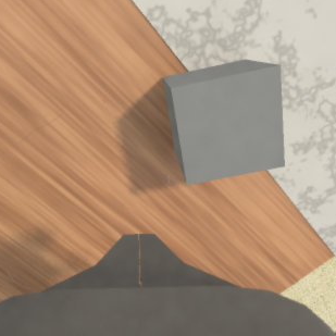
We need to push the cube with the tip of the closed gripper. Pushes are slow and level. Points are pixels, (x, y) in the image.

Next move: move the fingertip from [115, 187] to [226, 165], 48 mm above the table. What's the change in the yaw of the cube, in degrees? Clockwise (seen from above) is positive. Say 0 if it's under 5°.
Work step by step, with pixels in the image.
In the image, it goes mostly right.
The center of mass is at [218, 117]. Projected to the push's height, it's at [227, 126].
The push's line passes below the center of mass.
Pushing right, below the center of mass, turns it counterclockwise.
Answer: -33
